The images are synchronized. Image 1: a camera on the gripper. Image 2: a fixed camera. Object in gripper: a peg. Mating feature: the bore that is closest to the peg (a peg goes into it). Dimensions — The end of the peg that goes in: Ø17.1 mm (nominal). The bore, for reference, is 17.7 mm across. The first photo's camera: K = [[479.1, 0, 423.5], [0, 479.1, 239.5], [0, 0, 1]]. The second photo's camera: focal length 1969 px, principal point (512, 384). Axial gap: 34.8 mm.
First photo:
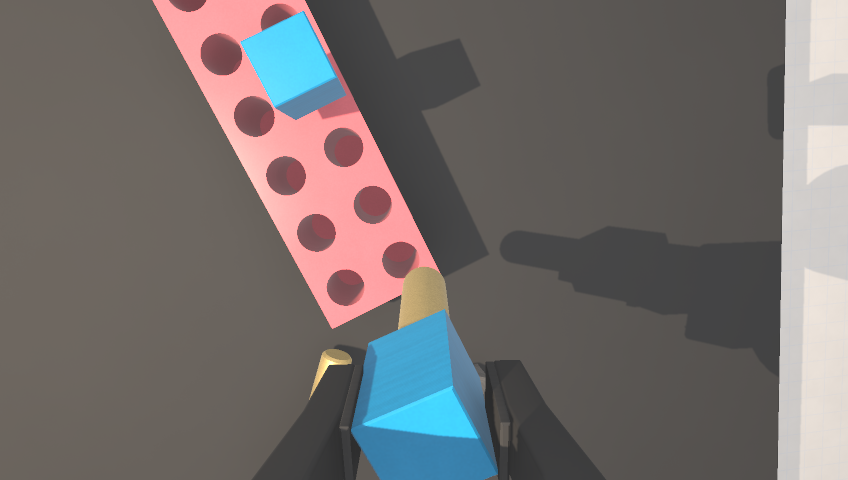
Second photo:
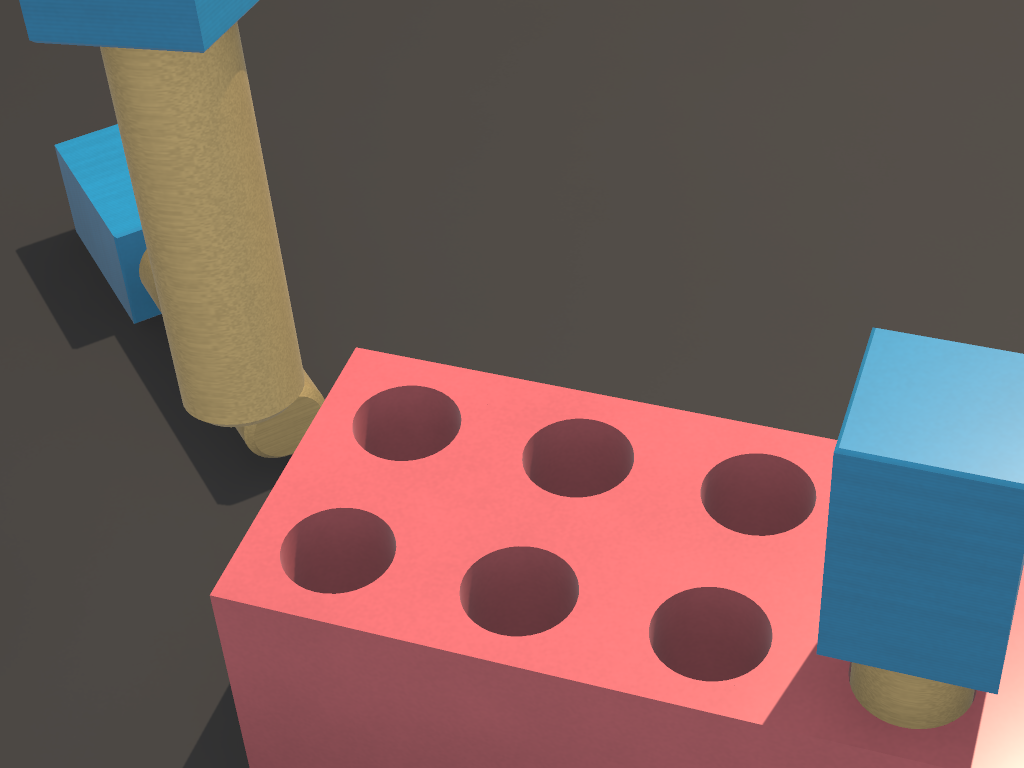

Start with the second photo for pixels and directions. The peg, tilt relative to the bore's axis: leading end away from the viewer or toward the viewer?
toward

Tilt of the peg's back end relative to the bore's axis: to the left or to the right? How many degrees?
left, 1 deg

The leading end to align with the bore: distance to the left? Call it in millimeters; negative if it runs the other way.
-9.3

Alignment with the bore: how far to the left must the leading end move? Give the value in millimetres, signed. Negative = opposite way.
-9.3

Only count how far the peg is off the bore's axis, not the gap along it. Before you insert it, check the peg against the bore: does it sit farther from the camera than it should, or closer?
Closer

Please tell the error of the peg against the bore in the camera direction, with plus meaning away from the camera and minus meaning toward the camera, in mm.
-1.1 mm
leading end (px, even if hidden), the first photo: (424, 285)
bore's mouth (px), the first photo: (400, 260)
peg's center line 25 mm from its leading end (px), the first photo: (424, 311)
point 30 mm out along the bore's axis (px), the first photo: (402, 273)
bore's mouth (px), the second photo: (338, 549)
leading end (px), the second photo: (245, 397)
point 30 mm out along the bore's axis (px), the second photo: (314, 405)
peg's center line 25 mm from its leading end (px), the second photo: (212, 241)
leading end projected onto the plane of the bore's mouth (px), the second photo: (278, 566)
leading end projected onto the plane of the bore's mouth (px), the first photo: (418, 268)

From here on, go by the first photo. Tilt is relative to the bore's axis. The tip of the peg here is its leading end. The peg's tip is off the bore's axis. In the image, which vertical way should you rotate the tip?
Down
